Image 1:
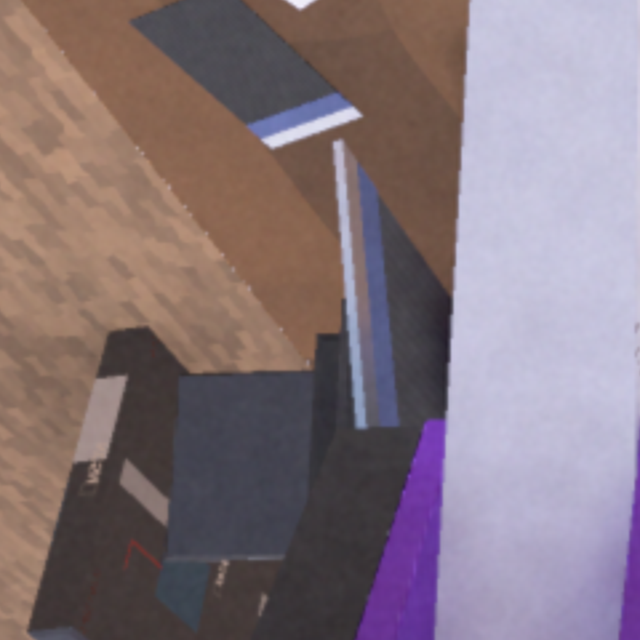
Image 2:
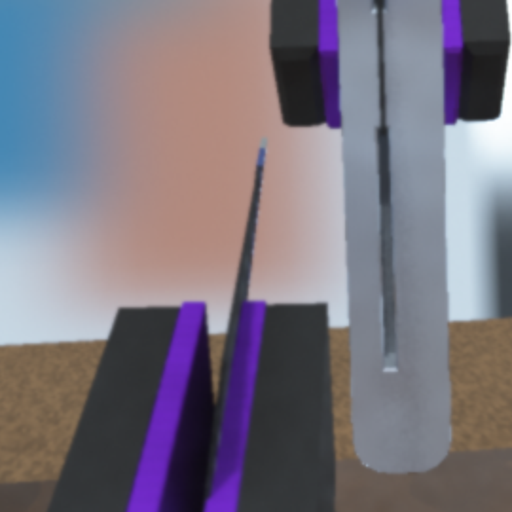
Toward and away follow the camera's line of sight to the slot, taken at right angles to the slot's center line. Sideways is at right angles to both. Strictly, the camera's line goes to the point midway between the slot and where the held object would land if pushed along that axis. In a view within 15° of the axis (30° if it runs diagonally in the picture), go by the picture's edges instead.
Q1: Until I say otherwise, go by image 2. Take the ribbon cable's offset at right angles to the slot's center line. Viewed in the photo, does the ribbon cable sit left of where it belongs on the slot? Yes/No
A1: Yes
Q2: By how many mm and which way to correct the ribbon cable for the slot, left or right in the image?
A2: 14.8 mm right
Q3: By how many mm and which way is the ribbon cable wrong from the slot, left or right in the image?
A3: 14.8 mm left
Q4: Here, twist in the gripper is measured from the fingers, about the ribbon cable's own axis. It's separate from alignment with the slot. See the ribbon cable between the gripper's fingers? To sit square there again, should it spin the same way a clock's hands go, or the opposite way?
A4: It should spin the opposite way to a clock's hands, by 9°.
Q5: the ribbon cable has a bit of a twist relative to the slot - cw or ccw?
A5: cw
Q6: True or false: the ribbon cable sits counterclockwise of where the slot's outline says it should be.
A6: False.
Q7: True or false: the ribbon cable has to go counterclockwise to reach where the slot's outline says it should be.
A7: True.
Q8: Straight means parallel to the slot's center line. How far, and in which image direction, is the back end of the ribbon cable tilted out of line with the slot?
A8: 2° to the right
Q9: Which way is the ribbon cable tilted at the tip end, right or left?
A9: Left
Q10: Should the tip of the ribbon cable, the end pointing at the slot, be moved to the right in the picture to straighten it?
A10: Yes
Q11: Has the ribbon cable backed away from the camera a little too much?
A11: Yes
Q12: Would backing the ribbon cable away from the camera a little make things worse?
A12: Yes
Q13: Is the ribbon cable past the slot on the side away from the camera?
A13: Yes
